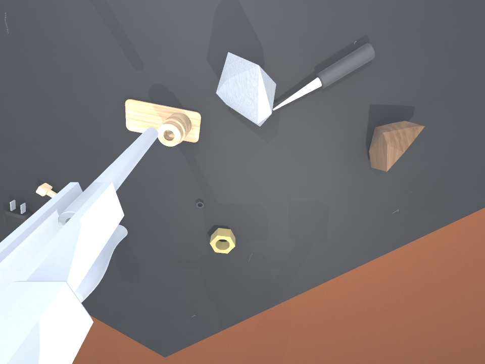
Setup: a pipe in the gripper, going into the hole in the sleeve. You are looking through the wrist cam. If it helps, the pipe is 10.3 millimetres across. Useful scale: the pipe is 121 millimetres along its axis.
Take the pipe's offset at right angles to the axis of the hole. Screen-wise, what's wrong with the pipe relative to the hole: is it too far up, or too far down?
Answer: It's too far up on the screen.
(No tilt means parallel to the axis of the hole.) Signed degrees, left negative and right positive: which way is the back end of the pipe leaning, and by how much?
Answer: +6°
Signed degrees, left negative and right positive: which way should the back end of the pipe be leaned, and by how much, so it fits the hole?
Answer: -6°
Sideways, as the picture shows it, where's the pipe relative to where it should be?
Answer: Too far left
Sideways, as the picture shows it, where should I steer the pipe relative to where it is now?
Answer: Further right
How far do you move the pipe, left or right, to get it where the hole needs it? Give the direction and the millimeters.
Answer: 5.0 mm right
